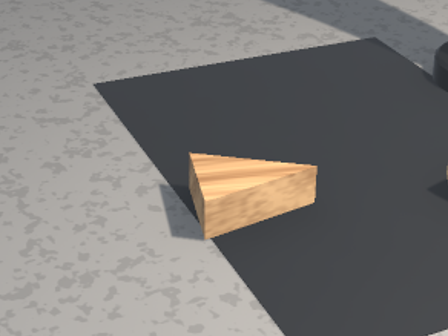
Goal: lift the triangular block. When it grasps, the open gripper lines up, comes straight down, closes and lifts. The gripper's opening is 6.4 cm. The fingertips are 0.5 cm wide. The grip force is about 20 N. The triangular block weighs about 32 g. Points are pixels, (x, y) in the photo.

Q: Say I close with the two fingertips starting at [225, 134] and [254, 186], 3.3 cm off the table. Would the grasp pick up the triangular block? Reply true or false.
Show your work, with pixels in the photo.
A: Way in: clear.
Between the pads: nothing. They close 0.7 cm short of it.
Answer: false
